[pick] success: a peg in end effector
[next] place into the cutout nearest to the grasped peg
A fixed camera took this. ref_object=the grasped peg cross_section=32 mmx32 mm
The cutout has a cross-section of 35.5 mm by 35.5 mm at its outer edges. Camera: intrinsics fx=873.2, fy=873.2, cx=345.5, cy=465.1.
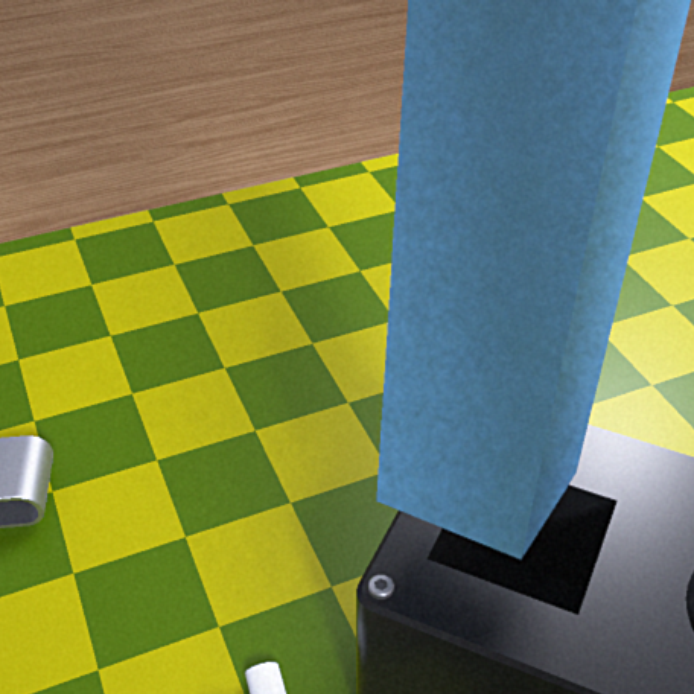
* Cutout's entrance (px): (524, 529)
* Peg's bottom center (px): (479, 486)
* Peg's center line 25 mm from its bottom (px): (494, 387)
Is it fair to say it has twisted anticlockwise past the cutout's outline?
No
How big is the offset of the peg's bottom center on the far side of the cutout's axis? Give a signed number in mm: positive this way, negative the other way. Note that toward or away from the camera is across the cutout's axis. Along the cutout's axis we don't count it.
-9.1
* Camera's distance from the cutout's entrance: 21.1 cm
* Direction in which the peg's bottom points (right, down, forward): [-0.03, 0.79, 0.62]
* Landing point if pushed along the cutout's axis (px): (468, 548)
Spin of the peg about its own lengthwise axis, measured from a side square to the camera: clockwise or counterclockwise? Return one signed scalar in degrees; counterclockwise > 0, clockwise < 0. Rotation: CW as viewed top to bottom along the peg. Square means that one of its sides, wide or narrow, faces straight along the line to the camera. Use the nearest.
-18.6
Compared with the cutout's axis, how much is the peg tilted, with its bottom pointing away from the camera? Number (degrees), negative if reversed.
-10.6
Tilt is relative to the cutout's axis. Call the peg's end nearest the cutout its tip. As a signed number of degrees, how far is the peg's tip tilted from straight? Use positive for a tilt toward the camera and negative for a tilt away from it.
+10.6°
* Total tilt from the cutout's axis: 10.7 degrees
